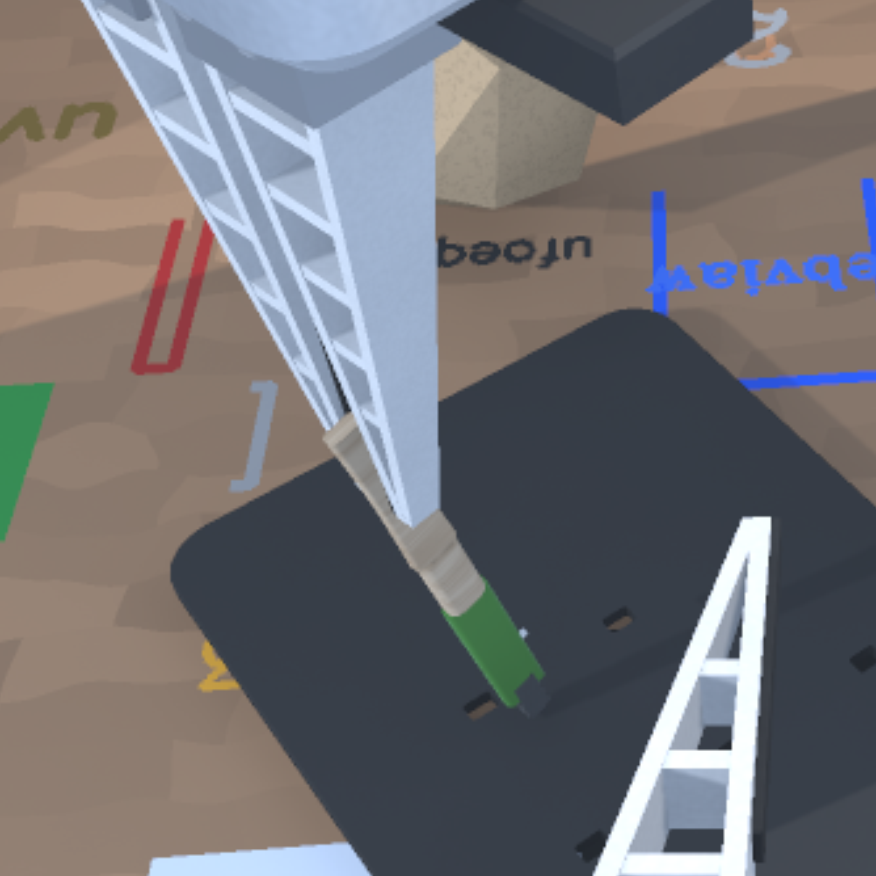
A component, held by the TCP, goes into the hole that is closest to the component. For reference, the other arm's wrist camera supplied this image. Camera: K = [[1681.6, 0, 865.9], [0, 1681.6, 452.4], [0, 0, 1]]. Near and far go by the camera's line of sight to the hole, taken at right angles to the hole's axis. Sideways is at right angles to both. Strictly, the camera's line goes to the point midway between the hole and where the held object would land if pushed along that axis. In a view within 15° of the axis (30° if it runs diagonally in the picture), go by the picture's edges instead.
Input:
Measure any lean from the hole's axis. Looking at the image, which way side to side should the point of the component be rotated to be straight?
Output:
Left
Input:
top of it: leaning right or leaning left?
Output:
left
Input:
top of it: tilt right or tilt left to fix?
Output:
right
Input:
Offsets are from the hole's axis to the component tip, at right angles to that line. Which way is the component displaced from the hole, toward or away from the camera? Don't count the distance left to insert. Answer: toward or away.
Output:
toward
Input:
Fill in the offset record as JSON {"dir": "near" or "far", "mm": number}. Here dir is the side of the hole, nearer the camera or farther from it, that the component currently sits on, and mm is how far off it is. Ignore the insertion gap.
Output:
{"dir": "near", "mm": 4}
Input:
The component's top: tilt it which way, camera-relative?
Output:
Away from the camera.
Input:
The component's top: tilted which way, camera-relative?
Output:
Toward the camera.
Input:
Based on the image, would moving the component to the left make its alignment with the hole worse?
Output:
No
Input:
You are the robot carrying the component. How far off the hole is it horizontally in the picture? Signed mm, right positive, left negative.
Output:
+8 mm
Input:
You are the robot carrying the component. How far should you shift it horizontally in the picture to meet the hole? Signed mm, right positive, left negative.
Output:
-8 mm
